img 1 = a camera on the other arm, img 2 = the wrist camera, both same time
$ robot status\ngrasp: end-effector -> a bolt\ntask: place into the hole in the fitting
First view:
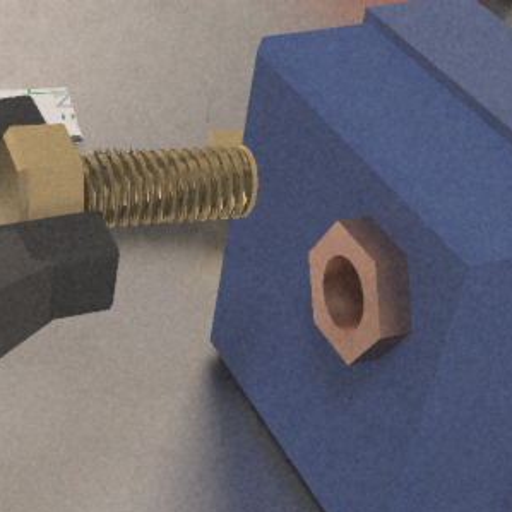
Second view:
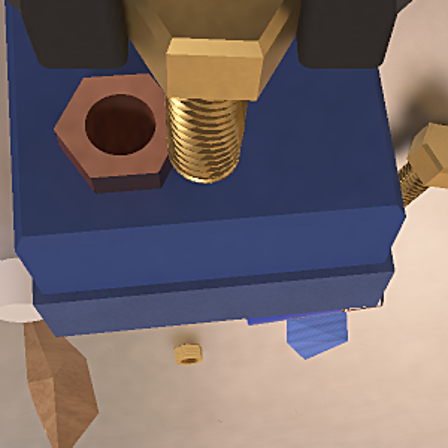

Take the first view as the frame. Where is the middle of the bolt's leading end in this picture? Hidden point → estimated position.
(243, 181)
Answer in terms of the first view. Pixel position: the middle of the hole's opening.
(342, 293)
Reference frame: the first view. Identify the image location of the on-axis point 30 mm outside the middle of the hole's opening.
(139, 331)
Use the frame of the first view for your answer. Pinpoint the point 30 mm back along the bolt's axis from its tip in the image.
(29, 196)
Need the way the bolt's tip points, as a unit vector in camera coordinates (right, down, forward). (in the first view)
[0.97, -0.11, 0.22]
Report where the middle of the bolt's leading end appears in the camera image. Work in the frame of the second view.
(203, 151)
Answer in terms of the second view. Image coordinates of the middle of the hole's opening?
(120, 124)
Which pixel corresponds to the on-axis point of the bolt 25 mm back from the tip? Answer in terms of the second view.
(210, 32)
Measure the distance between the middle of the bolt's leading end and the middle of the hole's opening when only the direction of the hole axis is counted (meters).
0.011 m
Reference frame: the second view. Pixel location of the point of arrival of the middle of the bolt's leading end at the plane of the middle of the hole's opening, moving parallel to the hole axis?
(206, 192)
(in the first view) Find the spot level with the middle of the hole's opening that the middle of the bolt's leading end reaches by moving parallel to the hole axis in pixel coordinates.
(319, 169)
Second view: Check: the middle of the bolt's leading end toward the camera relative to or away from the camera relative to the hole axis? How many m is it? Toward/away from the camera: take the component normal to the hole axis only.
toward, 0.013 m
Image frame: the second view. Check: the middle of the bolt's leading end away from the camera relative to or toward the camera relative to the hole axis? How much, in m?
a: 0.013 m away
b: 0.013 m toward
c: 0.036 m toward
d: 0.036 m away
b
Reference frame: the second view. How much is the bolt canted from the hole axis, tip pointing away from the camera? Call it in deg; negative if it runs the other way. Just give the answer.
+3
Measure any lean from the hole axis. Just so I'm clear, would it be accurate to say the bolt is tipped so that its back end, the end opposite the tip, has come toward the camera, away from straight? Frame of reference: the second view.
Yes
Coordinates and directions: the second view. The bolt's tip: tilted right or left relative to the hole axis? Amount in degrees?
left, 3 degrees
